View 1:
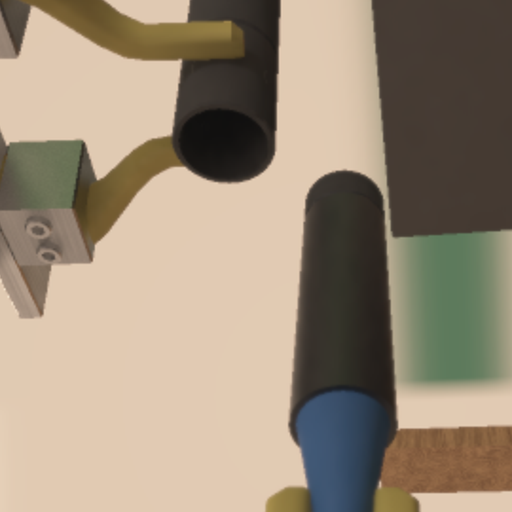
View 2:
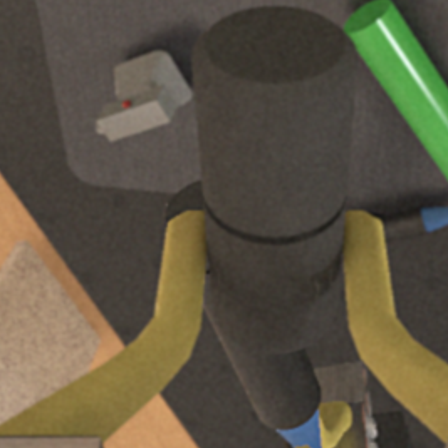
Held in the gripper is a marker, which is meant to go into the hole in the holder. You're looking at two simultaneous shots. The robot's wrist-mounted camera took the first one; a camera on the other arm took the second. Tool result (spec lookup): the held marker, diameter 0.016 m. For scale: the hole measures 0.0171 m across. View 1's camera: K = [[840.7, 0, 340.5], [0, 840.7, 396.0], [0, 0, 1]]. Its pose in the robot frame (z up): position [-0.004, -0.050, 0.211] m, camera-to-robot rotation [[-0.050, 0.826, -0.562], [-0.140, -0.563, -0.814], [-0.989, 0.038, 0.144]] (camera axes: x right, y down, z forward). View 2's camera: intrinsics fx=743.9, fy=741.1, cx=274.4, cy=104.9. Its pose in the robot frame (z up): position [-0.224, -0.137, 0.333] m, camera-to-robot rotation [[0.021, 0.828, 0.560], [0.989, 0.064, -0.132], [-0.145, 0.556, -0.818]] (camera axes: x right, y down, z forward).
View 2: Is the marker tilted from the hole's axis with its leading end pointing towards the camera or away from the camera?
away
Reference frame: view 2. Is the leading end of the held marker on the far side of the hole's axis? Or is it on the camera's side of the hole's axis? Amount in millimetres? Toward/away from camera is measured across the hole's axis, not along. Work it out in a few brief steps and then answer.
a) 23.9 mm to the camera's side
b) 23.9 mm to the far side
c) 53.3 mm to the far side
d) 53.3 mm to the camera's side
View 2: leading end at [201, 204], hole at [274, 300]
View 1: leading end at [344, 204], hole at [223, 145]
Let g be the gap along the axis, d the offset away from view 2's camera, and s the offset to the right in view 2
s ≈ -11.7 mm
In view 2 it looks -17.2 mm out along the axis: 0.6 g - 0.79 d - 0.06 s = -17.2
In view 1 it looks 25.1 mm across the axis (right is positive): 1.0 d - 0.1 s = 25.1
Solving: g = 1.7 mm, d = 23.9 mm
Final answer: b
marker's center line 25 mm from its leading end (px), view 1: [344, 273]
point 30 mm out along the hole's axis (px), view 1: [214, 263]
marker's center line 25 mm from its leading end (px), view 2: [239, 290]
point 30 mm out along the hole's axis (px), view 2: [274, 402]
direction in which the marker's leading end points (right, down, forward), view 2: [-0.26, -0.78, -0.57]
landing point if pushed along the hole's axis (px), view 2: [200, 197]
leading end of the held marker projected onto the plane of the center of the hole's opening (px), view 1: [344, 197]
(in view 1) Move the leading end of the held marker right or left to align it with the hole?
left
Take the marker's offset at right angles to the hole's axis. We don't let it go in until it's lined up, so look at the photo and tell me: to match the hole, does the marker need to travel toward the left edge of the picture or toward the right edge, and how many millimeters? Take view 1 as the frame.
Toward the left edge, 24.0 mm
